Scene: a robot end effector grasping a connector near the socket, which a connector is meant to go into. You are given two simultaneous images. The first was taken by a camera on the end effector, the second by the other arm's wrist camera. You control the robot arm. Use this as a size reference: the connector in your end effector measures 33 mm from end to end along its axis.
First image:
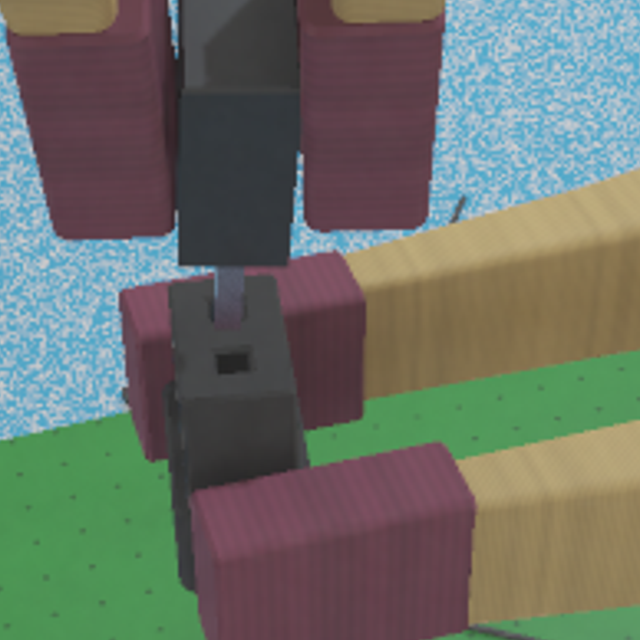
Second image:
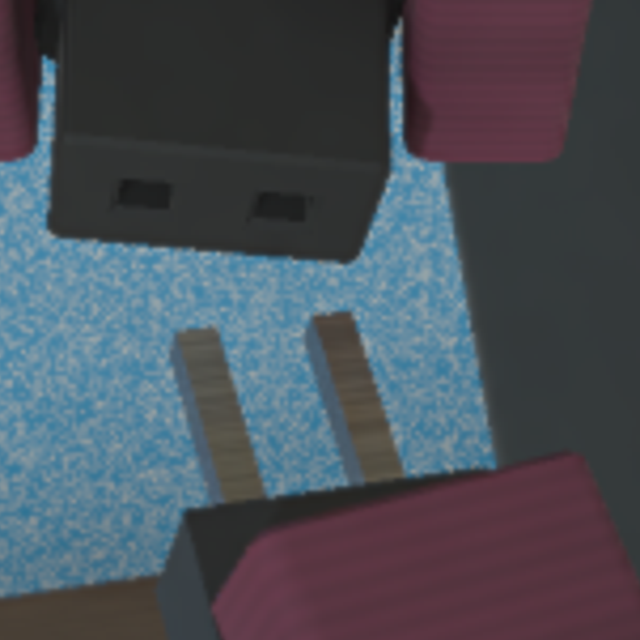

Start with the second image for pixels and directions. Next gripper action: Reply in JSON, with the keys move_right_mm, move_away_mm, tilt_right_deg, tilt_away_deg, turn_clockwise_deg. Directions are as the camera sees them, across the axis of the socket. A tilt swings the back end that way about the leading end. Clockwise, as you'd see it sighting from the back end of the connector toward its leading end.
{"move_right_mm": -2.7, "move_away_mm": -0.5, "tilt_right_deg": -15, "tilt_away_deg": 1, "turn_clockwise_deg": -3}
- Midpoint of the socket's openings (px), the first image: [229, 333]
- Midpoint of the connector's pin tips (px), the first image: [225, 283]
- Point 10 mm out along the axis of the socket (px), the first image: [223, 247]
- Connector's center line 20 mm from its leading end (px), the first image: [233, 129]
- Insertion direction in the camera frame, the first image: [0.04, 0.77, 0.63]
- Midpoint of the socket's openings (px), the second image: [215, 206]
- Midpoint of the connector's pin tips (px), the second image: [260, 332]
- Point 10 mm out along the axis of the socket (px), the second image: [212, 360]
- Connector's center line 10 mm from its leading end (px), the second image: [307, 487]
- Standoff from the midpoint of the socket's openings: 7.8 mm
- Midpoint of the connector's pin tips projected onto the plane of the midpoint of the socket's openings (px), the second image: [261, 212]
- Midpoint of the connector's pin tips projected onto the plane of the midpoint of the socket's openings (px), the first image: [229, 351]
